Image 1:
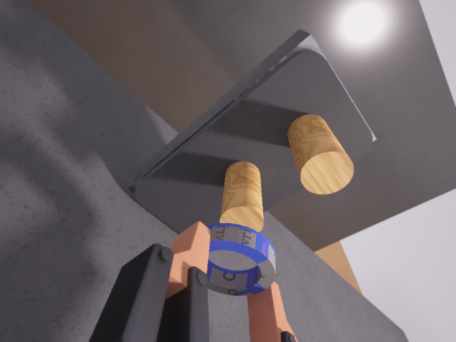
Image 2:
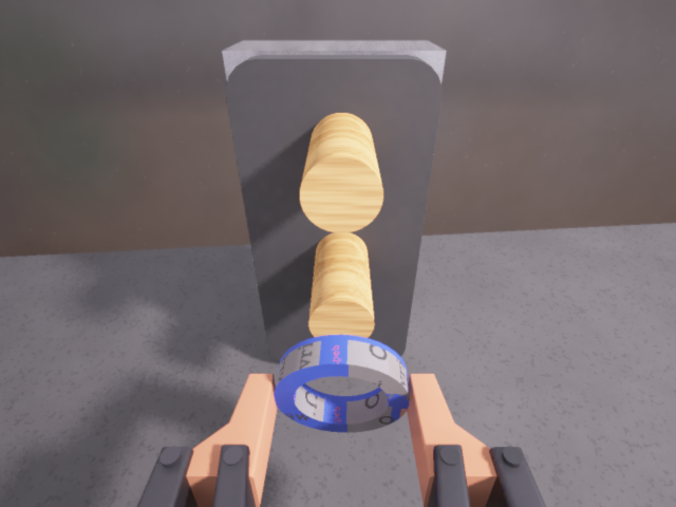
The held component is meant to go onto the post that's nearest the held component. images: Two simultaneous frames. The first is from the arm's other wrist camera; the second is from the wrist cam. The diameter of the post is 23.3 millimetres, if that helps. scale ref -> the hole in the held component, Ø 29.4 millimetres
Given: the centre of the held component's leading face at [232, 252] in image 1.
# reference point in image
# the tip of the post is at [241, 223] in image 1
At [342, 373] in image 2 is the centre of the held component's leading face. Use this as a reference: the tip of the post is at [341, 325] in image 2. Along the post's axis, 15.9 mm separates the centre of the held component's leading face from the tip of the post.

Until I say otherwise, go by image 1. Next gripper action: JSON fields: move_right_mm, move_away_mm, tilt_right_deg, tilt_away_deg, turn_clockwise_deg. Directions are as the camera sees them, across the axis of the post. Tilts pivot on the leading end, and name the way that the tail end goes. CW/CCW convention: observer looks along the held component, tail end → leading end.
{"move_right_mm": 4.2, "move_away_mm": -4.2, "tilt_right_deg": 6, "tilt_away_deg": -2, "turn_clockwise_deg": 0}

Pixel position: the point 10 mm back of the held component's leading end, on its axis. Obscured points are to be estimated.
[228, 270]

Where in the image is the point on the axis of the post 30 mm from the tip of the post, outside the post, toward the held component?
[240, 273]

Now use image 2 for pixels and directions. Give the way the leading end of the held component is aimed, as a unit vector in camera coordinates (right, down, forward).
[0.04, -0.64, 0.76]

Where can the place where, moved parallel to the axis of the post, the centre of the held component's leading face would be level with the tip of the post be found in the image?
[342, 336]

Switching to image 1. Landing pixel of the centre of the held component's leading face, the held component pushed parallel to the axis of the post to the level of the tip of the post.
[233, 228]
